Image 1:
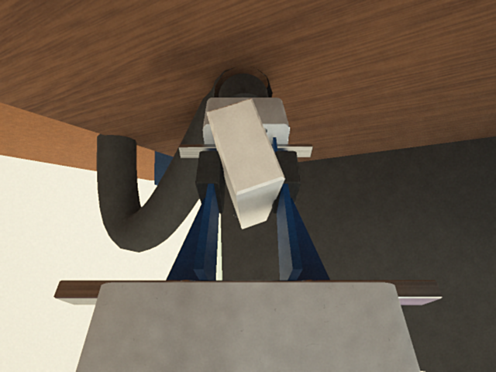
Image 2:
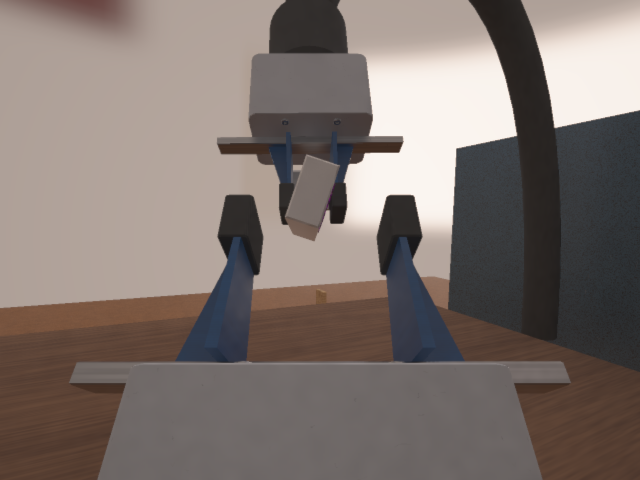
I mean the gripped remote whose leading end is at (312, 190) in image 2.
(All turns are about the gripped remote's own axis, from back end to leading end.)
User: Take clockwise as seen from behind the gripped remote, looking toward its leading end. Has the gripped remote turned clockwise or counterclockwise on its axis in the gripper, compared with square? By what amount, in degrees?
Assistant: 20 degrees counterclockwise
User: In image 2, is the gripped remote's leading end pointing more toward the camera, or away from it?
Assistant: toward
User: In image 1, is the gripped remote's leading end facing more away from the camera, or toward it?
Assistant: away
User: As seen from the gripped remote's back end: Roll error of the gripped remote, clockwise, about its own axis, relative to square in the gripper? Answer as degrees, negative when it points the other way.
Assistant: -20
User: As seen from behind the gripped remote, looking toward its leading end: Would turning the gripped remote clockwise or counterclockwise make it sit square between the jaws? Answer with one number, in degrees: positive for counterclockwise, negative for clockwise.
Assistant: -20
